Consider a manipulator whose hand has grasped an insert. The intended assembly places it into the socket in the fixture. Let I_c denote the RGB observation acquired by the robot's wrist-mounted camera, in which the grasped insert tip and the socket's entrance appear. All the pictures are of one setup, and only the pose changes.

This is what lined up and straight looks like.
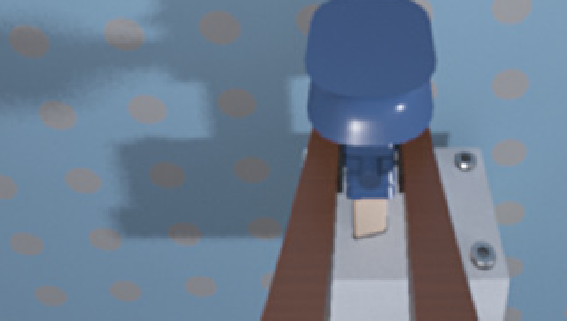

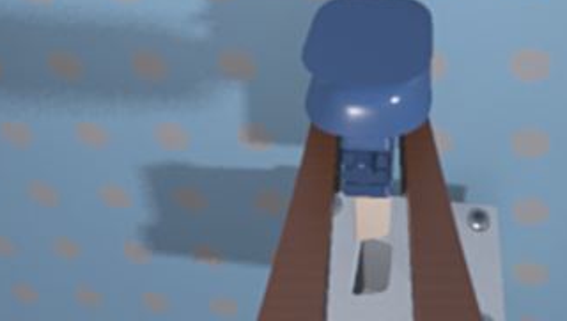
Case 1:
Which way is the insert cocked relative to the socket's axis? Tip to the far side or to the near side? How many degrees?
3° to the near side
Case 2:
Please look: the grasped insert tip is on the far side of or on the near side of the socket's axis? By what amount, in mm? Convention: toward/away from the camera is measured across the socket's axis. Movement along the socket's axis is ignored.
5.2 mm to the far side
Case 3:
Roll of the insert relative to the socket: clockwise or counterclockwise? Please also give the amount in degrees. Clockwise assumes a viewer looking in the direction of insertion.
2° counterclockwise
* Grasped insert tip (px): (373, 215)

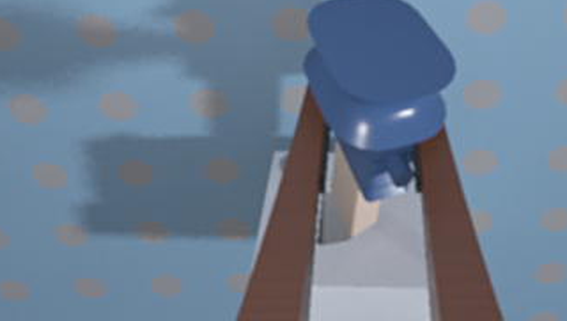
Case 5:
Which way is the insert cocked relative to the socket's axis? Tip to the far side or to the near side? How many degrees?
1° to the far side
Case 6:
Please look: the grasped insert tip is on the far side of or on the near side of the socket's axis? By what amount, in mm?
1.1 mm to the far side
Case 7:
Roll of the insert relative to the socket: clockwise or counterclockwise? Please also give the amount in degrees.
24° counterclockwise
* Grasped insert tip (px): (354, 207)
